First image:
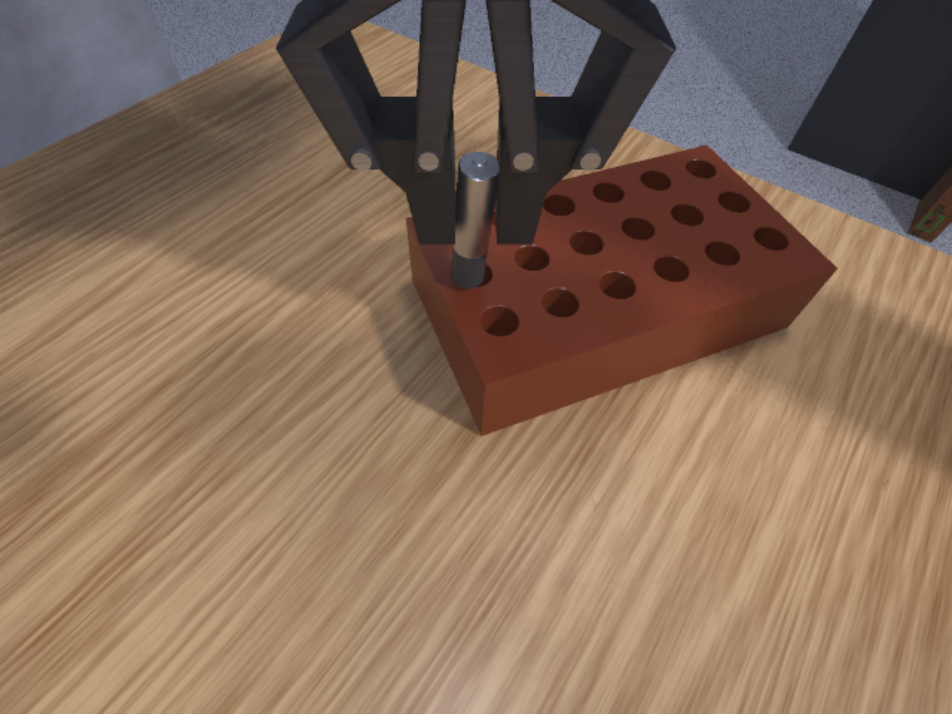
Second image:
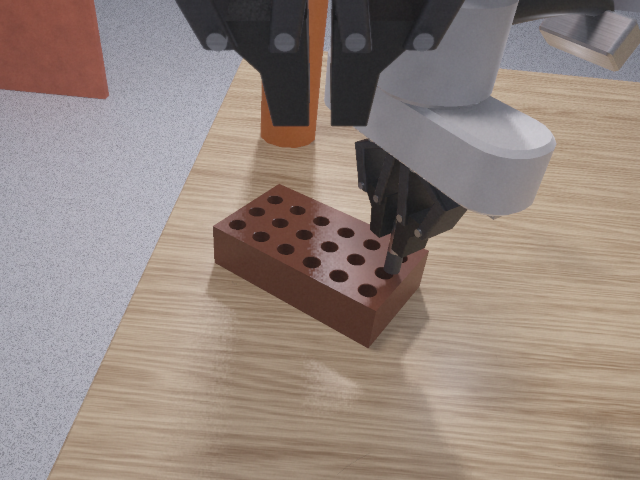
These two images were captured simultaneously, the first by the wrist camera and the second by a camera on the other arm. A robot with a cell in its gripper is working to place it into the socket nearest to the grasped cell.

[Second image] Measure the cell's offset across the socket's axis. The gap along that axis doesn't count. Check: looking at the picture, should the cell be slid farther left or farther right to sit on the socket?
Farther left
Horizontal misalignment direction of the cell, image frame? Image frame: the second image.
right
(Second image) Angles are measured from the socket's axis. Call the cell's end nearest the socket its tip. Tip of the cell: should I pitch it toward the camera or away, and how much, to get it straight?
Away, 6°
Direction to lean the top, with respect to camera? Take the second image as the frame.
Toward the camera.
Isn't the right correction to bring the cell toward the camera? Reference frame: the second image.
Yes
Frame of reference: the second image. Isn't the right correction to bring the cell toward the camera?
Yes
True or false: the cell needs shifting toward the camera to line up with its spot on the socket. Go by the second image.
True
